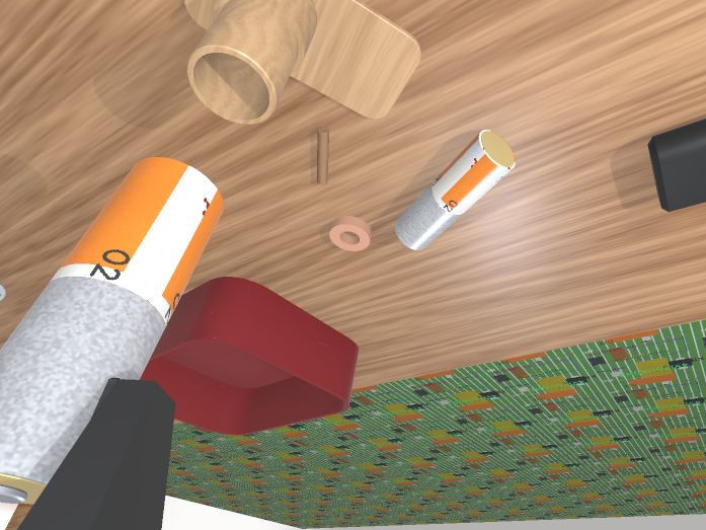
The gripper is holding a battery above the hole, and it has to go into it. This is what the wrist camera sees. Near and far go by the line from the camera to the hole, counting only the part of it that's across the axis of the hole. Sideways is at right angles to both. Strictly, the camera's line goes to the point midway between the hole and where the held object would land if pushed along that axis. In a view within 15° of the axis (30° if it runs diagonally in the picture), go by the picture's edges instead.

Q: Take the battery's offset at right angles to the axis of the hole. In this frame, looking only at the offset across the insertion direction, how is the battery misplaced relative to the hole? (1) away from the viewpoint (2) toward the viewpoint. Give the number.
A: 2
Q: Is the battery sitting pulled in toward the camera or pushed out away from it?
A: Pulled in toward the camera, 1.3 mm.
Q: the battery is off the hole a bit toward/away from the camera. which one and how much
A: toward, 1.3 mm
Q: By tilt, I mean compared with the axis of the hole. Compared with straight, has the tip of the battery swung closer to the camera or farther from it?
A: farther
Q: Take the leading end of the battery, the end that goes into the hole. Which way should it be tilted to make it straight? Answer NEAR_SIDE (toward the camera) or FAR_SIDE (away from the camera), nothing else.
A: NEAR_SIDE
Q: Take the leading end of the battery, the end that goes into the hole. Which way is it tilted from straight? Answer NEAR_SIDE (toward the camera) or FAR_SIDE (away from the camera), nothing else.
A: FAR_SIDE
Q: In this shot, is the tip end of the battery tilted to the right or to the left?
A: It's tilted to the right.
